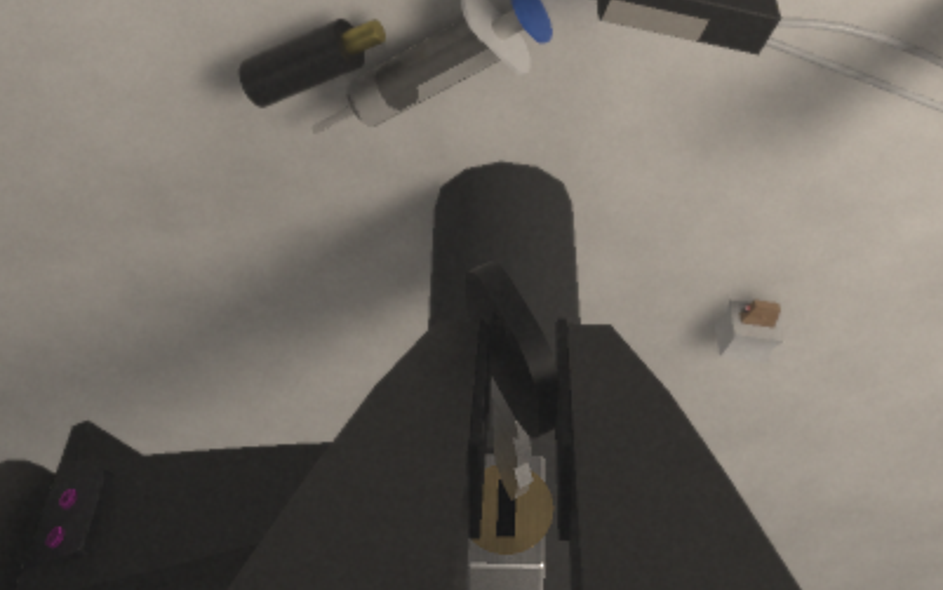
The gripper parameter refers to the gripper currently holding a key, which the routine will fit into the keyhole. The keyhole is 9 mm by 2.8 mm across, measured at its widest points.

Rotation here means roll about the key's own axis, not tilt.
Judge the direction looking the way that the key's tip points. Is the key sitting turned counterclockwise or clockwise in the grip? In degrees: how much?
counterclockwise, 29°

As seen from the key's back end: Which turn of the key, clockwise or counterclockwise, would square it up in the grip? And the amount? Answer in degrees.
clockwise, 29°

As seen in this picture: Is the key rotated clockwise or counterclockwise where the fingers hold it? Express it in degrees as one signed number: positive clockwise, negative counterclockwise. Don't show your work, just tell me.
-29

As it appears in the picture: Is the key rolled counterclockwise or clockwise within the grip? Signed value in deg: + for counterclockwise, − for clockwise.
29
